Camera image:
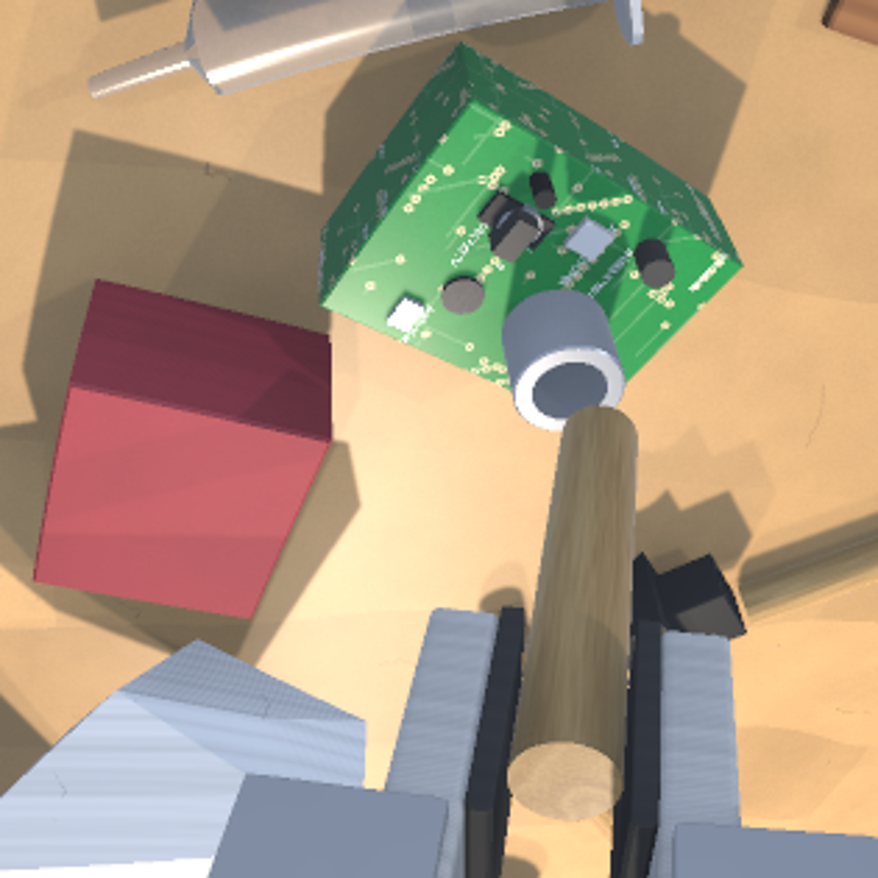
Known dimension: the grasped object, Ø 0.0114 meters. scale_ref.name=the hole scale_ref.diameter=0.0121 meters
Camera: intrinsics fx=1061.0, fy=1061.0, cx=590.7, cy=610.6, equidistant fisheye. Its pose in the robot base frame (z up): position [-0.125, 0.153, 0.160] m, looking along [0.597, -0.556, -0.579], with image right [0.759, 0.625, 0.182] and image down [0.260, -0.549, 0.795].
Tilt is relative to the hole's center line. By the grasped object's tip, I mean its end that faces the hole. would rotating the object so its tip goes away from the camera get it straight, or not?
no
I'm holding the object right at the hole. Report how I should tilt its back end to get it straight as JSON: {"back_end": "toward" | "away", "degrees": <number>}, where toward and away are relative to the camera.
{"back_end": "away", "degrees": 17.8}
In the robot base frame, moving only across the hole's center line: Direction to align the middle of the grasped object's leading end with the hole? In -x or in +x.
-x
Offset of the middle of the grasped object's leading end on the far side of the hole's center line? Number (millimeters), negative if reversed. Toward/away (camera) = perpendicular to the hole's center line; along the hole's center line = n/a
-0.7
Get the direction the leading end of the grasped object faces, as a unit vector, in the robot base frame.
[0.35, -0.06, -0.94]
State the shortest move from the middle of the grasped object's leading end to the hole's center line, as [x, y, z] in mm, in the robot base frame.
[-1.1, -2.4, 0.0]
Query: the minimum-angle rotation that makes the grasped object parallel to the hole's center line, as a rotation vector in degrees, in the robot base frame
[3, 20, 0]
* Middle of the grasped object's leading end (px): (599, 438)
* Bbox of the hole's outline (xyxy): [531, 362, 607, 419]
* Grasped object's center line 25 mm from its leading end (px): (590, 534)
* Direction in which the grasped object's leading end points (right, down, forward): [0.06, -0.62, 0.78]
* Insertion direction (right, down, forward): [-0.18, -0.79, 0.58]
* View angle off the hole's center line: 42.8°
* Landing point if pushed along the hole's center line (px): (584, 384)
